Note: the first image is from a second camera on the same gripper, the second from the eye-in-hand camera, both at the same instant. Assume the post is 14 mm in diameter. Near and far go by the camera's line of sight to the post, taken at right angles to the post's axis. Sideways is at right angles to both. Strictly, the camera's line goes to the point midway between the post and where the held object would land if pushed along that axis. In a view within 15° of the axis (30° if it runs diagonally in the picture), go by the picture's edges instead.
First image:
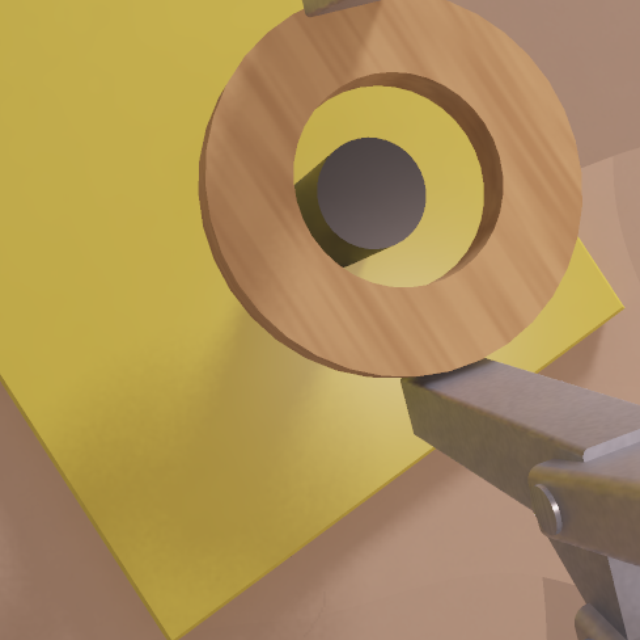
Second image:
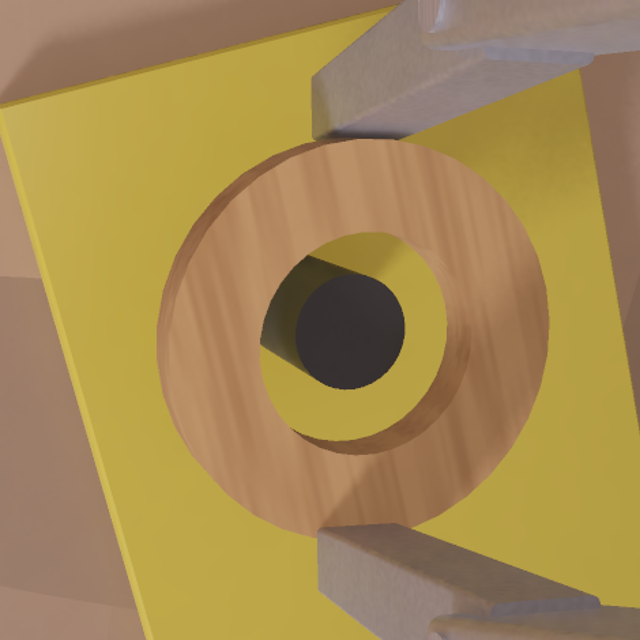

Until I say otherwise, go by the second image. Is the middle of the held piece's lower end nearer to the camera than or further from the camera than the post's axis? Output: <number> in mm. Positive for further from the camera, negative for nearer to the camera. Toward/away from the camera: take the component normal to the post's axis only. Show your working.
The second image: leading end at (347, 335), post at (351, 332)
The first image: leading end at (385, 187), post at (372, 192)
Let g be the gap along the axis, d the offset away from the second image's camera, and s the offset downward in the second image
s ≈ 0.5 mm
In the second image it looks -0.2 mm out along the axis: 0.4 g + 0.92 d = -0.2
In the first image it looks 1.7 mm out along the axis: 0.32 g - 0.72 d + 0.61 s = 1.7
Solving: g = 2.0 mm, d = -1.1 mm
Answer: -1.1
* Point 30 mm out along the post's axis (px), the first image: (453, 141)
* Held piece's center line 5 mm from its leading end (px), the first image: (396, 180)
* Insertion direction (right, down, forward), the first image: [-0.22, 0.16, 0.96]
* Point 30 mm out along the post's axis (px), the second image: (462, 386)
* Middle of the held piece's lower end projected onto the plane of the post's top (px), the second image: (341, 332)
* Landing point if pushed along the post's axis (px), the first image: (380, 190)
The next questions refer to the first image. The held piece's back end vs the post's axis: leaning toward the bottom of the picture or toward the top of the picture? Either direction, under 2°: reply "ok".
ok
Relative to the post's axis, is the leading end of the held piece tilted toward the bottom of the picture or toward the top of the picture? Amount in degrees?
0°
